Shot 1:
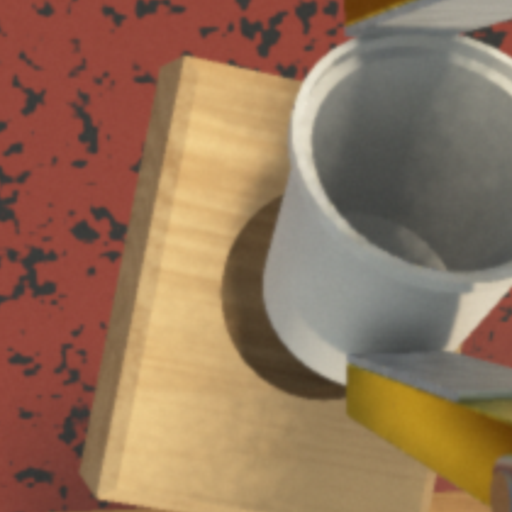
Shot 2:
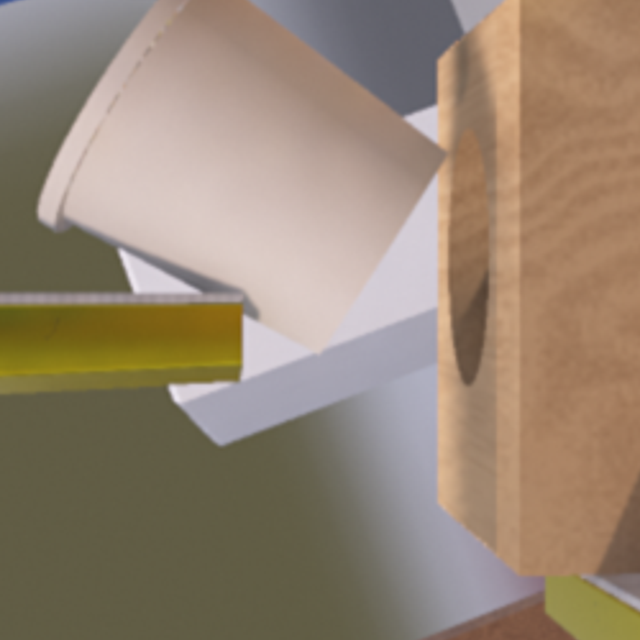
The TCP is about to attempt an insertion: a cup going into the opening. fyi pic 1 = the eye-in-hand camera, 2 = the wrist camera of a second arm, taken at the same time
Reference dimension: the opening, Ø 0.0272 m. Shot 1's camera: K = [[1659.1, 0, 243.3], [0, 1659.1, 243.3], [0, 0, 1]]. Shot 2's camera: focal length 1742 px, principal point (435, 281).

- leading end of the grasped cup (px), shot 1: (363, 297)
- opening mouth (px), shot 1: (327, 292)
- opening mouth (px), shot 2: (467, 257)
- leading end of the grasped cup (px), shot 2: (383, 253)
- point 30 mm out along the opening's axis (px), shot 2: (180, 256)
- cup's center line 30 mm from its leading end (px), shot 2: (138, 96)
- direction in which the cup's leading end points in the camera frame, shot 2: [0.84, 0.54, 0.05]
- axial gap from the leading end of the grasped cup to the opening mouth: 0.0091 m
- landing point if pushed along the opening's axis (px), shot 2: (470, 253)
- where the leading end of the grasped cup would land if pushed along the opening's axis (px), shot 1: (343, 292)
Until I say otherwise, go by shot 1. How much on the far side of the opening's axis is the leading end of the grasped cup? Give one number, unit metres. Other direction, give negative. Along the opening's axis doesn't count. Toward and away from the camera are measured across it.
+0.0021
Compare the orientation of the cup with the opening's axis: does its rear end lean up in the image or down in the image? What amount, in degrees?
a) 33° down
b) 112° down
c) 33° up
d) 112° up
c
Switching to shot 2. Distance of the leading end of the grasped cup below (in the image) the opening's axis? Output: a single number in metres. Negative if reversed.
-0.0004
